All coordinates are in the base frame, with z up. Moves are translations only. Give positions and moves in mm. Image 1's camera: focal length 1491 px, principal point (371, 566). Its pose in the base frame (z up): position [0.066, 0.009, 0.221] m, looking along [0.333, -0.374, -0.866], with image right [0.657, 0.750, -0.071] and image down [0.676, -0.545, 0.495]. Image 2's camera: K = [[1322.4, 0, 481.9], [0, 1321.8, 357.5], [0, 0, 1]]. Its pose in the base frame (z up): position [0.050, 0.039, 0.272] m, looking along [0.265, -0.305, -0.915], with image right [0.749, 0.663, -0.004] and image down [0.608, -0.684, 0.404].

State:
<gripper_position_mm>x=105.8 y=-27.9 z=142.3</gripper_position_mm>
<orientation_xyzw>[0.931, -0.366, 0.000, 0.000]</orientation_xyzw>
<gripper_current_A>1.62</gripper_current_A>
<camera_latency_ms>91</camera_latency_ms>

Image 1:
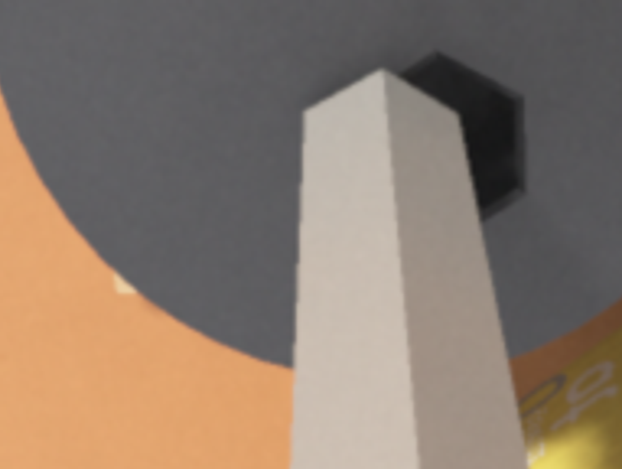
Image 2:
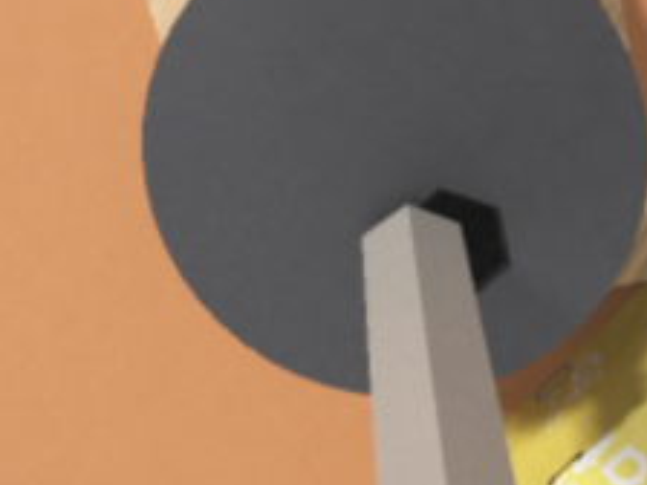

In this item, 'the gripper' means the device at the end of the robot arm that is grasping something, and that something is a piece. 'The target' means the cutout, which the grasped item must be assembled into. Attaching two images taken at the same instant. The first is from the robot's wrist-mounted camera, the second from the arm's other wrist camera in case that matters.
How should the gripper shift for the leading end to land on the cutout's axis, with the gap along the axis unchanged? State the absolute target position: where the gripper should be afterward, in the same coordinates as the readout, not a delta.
x=110.1 y=-22.6 z=142.3
